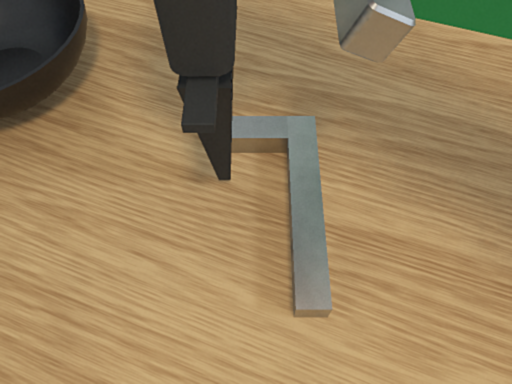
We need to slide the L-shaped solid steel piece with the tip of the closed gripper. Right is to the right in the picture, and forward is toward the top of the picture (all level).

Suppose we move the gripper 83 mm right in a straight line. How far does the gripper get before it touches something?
About 42 mm
